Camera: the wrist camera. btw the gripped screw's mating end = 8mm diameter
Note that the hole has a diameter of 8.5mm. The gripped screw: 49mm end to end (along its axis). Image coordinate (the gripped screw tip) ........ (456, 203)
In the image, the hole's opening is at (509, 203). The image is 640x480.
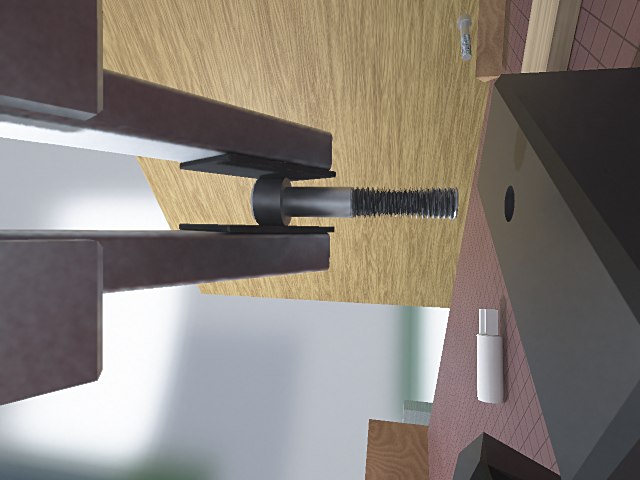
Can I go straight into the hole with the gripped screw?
Yes. It's lined up and straight, so guide it straight in.
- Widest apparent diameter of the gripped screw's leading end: 32 px
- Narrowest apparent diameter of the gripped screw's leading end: 5 px
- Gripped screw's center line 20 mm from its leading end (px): (371, 202)
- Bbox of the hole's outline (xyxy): [504, 185, 514, 222]
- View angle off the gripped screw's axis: 82 degrees
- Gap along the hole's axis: 11.8 mm
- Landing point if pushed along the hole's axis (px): (509, 203)
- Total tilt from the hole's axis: 0 degrees
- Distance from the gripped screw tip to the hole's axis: 0.2 mm
